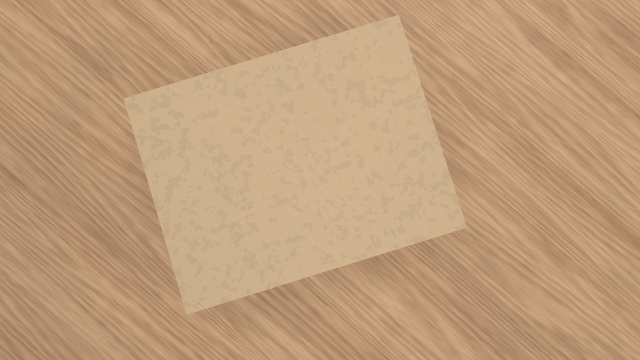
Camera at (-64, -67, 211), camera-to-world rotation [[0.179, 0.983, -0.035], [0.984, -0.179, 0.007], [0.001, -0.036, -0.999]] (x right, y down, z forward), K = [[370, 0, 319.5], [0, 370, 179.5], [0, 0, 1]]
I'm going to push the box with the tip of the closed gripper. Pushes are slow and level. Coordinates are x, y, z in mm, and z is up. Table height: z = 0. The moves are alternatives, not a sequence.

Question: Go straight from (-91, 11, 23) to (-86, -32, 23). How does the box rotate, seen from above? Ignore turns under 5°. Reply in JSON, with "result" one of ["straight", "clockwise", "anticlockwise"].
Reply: {"result": "straight"}

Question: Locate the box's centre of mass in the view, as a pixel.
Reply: (296, 165)

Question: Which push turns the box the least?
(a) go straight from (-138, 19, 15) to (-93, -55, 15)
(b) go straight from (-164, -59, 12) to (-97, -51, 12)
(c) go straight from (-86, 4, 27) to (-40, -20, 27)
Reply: (a)
